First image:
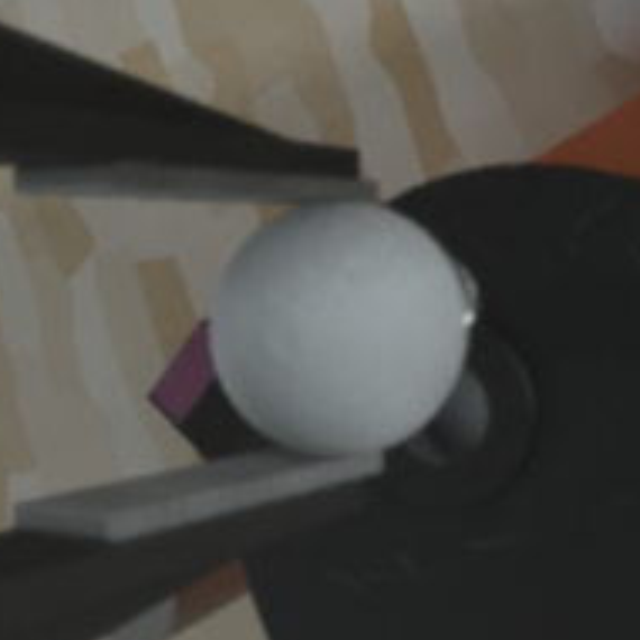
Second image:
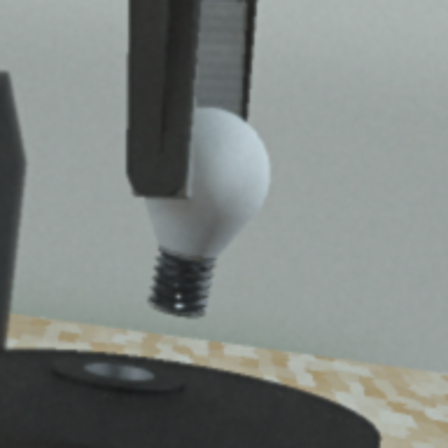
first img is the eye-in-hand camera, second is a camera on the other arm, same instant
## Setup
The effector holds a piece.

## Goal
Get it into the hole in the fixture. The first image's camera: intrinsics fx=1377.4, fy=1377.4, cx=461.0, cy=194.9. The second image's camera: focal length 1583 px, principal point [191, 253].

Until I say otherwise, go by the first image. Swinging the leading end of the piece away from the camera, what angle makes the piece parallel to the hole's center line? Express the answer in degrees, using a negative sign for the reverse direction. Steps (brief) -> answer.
If it were straight, the piece would be seen about 25° from end-on
It's seen about 20° from end-on
Its rear end leans 25 - 20 = 5° toward the camera, so its leading end points away from the camera
Answer: -5
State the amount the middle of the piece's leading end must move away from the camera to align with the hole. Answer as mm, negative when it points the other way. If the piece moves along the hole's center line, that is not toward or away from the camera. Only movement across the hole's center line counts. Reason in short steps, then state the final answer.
The first image: leading end at [431, 302], hole at [439, 411]
The second image: leading end at [176, 309], hole at [119, 371]
Let g be the gap along the axis, d the offset away from the first image's camera, and s the offset downward in the first image
s ≈ -13.0 mm
In the first image it looks -2.2 mm out along the axis: 0.43 g + 0.9 d + 0.08 s = -2.2
In the second image it looks 13.3 mm out along the axis: 0.98 g + 0.04 d - 0.18 s = 13.3
Solving: g = 11.5 mm, d = -6.8 mm
Answer: 6.8
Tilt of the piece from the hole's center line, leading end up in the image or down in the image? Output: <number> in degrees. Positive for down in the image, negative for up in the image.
-4
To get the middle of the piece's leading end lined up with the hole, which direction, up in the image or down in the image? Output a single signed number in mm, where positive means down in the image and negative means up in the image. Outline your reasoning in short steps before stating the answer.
Leading end at [431, 302], hole at [439, 411]
Gap along the axis ≈ 11.4 mm
Pushed straight in, it lands at [469, 299]
Its miss has a component of 105.3 px up in the image
Scale that way ≈ 8.09 px/mm
Offset = 105.3 / 8.09 = 13.0 mm
Answer: 13.0
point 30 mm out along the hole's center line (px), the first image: [320, 442]
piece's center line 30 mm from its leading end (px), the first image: [326, 330]
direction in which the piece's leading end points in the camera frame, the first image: [0.31, -0.02, 0.95]
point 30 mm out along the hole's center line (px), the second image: [141, 212]
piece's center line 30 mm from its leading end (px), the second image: [207, 157]
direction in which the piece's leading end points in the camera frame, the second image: [-0.20, 0.96, 0.19]
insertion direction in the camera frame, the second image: [-0.14, 0.98, 0.11]
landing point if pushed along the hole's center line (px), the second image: [167, 367]
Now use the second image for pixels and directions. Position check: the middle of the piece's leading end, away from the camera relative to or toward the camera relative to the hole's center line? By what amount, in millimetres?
away, 11.6 mm
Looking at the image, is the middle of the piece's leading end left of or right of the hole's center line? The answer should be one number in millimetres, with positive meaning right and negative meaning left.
9.0
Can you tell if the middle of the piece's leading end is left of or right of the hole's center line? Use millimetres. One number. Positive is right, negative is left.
9.0
